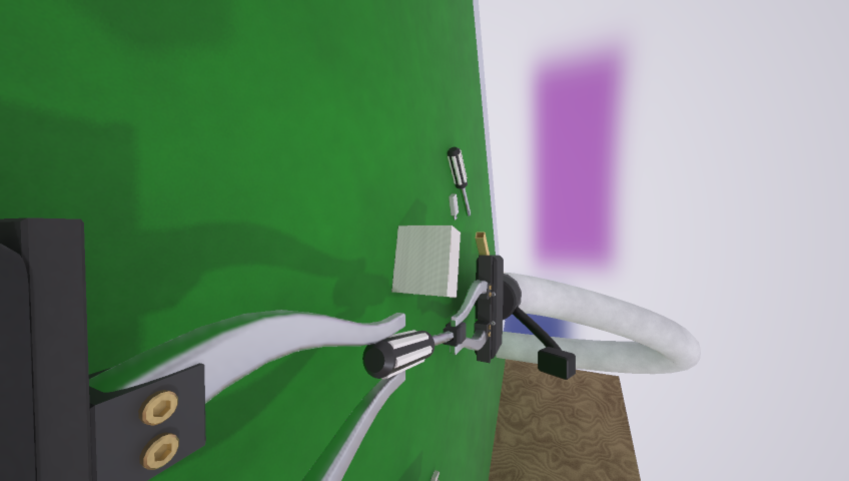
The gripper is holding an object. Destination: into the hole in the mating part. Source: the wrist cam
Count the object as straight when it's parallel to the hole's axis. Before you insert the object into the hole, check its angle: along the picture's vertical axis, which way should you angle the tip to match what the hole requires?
Up
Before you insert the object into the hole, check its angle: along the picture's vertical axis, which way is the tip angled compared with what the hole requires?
Down
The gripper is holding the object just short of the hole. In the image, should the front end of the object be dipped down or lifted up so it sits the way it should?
up
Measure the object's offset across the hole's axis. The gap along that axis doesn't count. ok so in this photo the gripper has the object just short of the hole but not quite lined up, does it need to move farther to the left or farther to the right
farther to the left
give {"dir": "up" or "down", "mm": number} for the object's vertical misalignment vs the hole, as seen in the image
{"dir": "up", "mm": 6}
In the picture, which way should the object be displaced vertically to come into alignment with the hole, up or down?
Down
